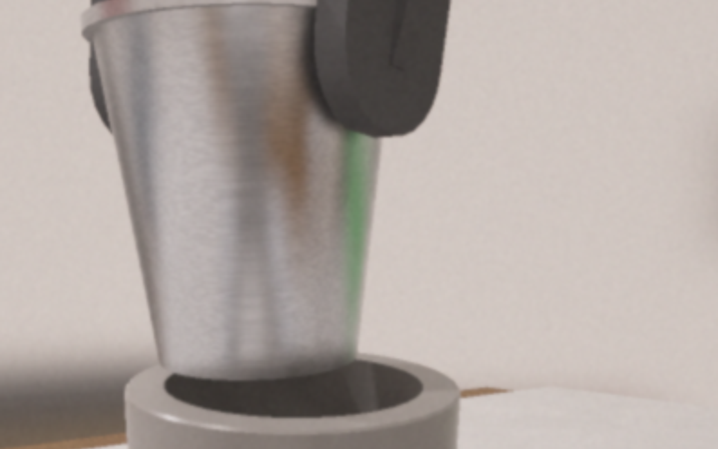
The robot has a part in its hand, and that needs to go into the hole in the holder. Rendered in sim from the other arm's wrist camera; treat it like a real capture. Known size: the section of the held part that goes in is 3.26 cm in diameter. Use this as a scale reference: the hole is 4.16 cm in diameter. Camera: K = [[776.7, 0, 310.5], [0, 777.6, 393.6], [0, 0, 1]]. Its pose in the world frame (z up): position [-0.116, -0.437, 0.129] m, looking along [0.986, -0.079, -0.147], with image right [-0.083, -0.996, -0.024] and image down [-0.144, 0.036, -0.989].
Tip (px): [259, 355]
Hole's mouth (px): [293, 381]
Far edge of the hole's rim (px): [291, 354]
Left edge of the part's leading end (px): [160, 358]
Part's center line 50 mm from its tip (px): [245, 26]
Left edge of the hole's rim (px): [164, 381]
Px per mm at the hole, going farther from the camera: 1.5
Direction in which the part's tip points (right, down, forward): [0.02, 0.96, 0.26]
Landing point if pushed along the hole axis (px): [259, 374]
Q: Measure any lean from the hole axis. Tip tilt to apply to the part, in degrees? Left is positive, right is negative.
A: +2°
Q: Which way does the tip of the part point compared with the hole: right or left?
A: Right
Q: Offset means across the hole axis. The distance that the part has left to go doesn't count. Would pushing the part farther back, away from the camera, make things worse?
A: Yes
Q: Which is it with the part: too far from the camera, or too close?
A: Too far from the camera, 4.4 mm.
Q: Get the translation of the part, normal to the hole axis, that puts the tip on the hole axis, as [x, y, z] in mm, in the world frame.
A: [-4.6, -5.5, -0.7]
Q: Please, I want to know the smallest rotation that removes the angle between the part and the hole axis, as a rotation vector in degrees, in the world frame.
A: [2, 0, 0]
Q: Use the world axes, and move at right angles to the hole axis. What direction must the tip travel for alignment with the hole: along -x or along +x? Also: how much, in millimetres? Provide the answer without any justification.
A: -x, 4.6 mm
